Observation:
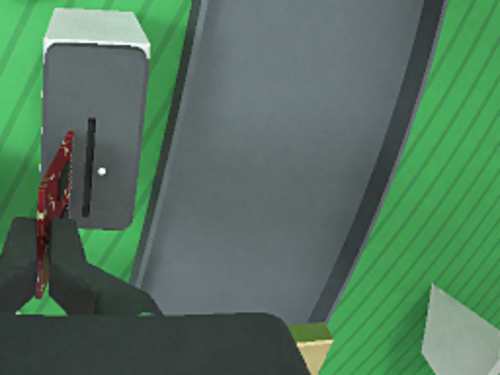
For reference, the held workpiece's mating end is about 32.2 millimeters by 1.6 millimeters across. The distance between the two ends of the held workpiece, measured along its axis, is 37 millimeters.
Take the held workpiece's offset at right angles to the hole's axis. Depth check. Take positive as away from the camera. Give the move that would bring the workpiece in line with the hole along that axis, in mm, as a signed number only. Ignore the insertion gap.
-3.5
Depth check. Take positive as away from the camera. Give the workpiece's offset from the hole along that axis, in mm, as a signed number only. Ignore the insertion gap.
+3.5
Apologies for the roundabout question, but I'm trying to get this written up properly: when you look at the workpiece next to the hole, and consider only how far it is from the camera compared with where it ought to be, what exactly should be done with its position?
Move it closer to the camera
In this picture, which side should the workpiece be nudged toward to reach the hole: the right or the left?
It should be nudged toward the right.
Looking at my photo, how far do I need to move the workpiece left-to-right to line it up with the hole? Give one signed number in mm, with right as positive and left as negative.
+5.9 mm
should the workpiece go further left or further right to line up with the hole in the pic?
further right
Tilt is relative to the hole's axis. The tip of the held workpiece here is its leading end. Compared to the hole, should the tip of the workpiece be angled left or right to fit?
Left.
